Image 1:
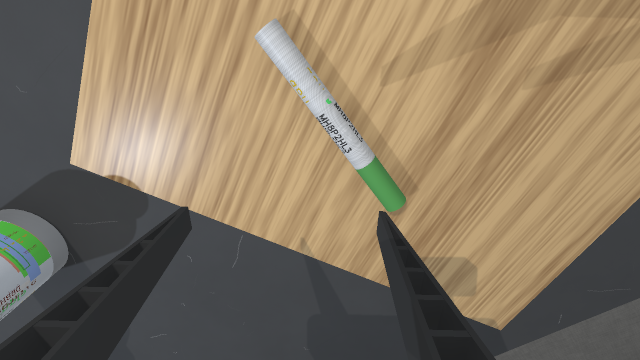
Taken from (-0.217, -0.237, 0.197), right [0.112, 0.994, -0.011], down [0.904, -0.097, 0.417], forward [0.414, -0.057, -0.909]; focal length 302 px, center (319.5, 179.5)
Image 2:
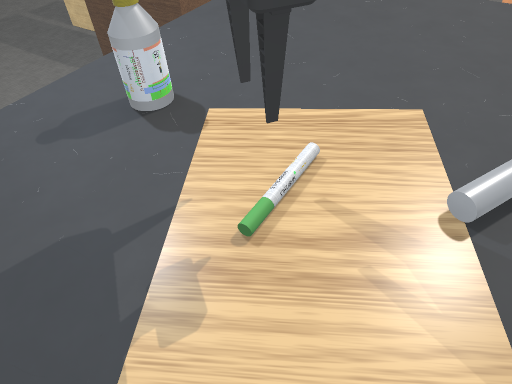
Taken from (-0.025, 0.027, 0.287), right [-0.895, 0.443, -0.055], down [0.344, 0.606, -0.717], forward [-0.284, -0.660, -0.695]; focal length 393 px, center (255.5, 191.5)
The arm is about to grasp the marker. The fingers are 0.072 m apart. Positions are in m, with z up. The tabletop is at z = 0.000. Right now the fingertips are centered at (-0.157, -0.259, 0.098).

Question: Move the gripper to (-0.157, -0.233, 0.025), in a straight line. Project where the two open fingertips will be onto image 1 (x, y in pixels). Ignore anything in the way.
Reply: (281, 150) and (401, 152)

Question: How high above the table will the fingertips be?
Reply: 0.025 m

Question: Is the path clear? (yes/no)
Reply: yes
